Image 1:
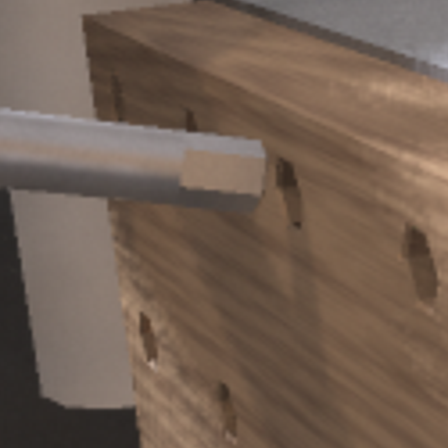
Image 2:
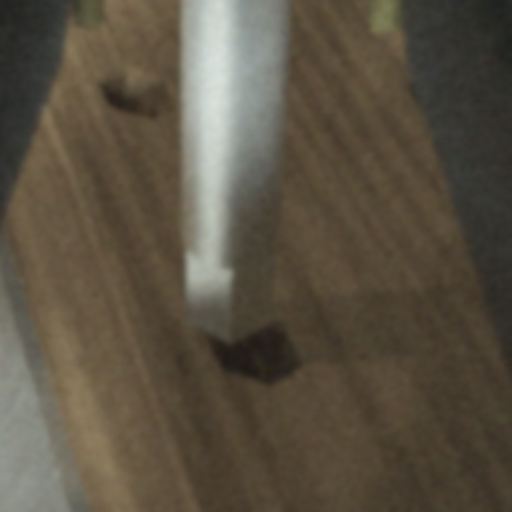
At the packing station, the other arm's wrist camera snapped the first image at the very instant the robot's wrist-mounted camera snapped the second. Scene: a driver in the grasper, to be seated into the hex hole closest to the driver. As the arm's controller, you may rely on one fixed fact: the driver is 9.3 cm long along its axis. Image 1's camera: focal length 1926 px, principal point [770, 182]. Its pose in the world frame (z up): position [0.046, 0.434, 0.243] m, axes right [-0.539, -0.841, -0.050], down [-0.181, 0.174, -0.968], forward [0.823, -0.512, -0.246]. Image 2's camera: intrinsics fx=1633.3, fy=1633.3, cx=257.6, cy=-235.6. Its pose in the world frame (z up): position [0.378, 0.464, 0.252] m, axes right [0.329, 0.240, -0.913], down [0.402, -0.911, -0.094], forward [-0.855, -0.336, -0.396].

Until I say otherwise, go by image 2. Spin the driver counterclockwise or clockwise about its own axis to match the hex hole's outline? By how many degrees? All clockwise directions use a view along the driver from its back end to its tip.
counterclockwise, 18°
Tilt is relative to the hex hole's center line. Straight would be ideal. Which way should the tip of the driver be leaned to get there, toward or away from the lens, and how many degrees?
Toward the lens, 14°
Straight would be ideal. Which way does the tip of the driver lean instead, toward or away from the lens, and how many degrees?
Away from the lens, 14°
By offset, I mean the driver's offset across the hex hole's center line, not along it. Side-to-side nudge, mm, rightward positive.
3 mm
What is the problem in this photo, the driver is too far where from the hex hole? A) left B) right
A
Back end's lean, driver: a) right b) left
b
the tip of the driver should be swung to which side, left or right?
left
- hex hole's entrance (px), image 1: [289, 196]
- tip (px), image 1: [260, 177]
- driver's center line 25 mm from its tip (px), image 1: [40, 152]
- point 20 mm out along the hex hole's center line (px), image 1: [122, 226]
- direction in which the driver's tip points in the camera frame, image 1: [0.88, 0.11, 0.46]
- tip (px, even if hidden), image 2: [230, 307]
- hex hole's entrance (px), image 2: [257, 346]
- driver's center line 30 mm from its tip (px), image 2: [235, 59]
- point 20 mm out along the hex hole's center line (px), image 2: [311, 167]
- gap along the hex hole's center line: 4 mm
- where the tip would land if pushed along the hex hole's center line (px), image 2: [221, 338]
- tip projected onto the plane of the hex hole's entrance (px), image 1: [289, 172]
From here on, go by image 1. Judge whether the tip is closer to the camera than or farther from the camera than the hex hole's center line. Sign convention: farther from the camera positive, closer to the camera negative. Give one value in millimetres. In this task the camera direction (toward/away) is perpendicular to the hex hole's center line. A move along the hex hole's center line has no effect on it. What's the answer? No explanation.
-2
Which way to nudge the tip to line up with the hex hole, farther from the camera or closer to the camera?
farther
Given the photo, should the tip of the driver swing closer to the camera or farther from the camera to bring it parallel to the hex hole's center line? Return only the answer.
farther
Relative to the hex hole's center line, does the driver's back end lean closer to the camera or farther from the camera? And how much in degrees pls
farther, 3°
